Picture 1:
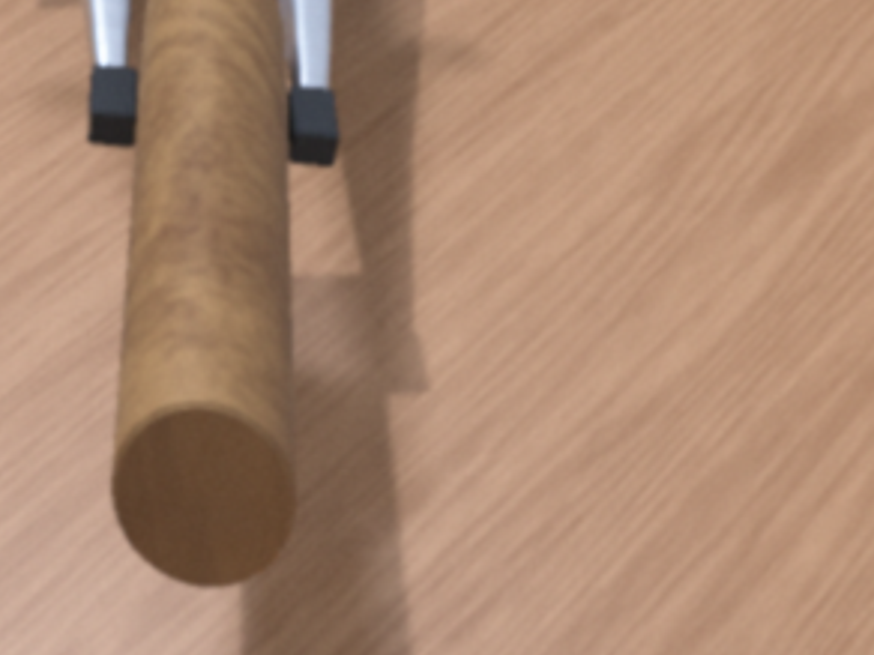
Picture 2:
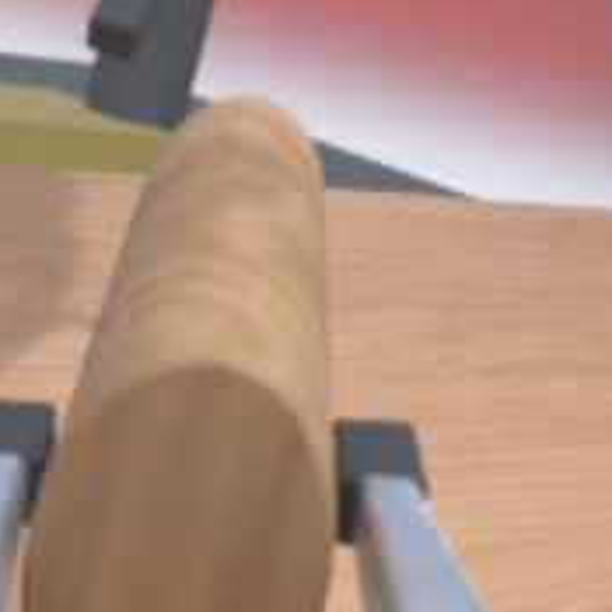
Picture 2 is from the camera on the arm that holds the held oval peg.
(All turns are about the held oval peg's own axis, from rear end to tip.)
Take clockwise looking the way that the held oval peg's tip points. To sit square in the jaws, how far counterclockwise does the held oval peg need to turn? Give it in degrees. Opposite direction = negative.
+11

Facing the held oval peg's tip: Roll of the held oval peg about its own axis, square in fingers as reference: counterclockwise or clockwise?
counterclockwise

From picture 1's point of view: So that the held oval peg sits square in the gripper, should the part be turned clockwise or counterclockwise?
clockwise
